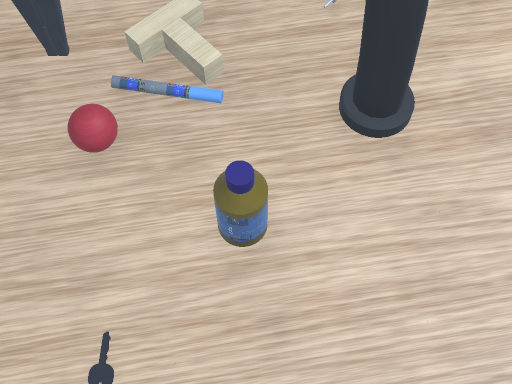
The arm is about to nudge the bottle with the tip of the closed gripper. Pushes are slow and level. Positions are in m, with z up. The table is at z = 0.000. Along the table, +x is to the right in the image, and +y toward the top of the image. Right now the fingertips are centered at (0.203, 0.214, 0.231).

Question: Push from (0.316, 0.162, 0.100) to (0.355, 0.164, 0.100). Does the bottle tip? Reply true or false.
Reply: true
